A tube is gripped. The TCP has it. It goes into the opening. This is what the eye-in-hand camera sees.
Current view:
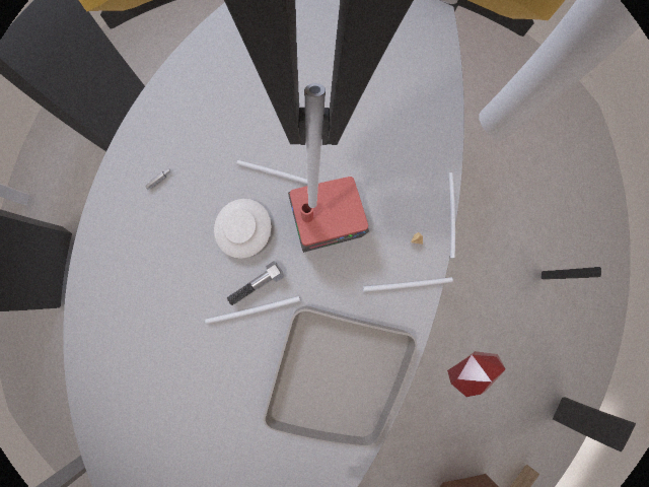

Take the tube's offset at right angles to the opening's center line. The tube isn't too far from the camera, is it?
No, it isn't.
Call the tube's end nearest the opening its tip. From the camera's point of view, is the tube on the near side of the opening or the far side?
The near side.
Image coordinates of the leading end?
(312, 204)
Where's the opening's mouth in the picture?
(306, 208)
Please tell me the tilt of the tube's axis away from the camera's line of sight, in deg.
17°
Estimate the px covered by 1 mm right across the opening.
1.2
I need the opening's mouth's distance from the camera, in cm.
20.2 cm
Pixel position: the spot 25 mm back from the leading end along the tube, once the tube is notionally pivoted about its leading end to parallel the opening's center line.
(312, 193)
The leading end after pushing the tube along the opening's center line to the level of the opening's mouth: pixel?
(312, 210)
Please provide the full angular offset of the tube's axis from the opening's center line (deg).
0°
